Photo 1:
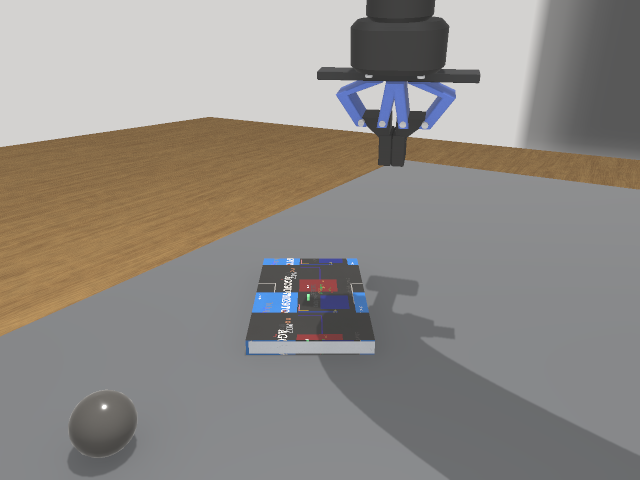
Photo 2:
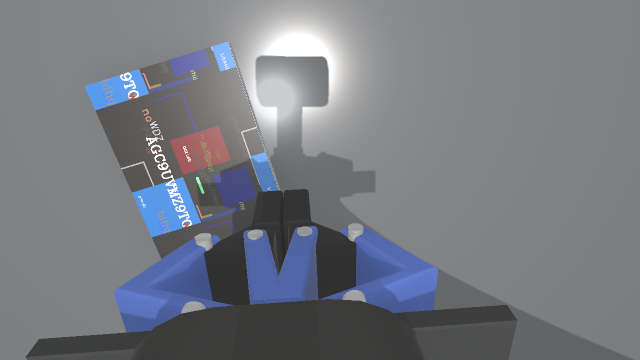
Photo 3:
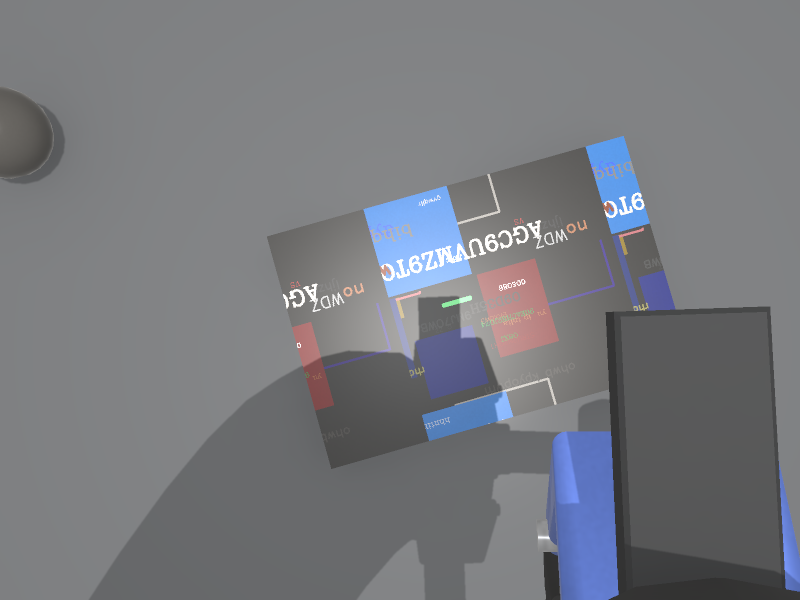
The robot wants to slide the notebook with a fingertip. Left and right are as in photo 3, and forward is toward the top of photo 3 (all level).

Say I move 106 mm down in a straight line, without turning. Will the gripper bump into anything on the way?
No.
